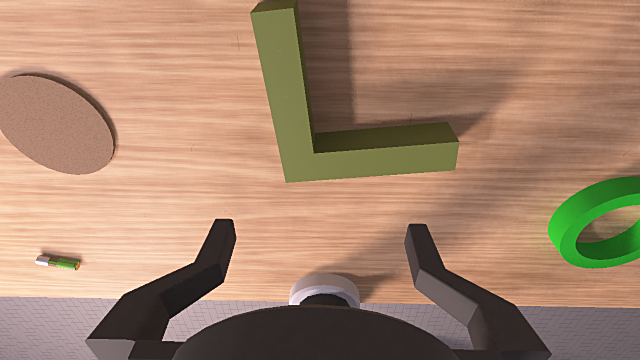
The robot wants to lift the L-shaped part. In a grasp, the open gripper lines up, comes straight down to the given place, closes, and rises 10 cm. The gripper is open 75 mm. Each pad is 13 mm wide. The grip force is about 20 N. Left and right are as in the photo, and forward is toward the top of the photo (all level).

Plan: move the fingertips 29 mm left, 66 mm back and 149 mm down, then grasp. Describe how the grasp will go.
A finger hits the L-shaped part on the way in.
